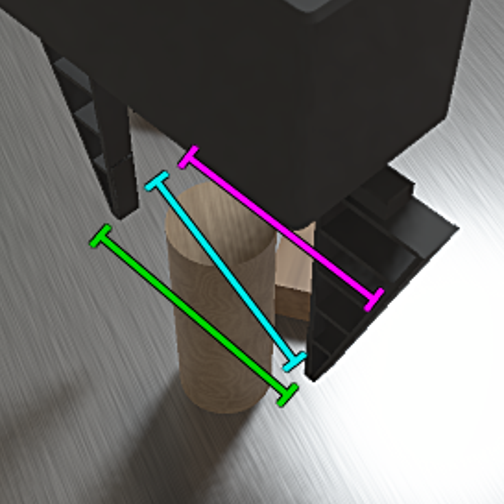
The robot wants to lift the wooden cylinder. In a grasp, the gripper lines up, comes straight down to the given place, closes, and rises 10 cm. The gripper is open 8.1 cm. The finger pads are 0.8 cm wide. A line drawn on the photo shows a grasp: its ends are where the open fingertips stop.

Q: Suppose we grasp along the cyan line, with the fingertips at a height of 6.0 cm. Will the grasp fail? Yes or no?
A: No
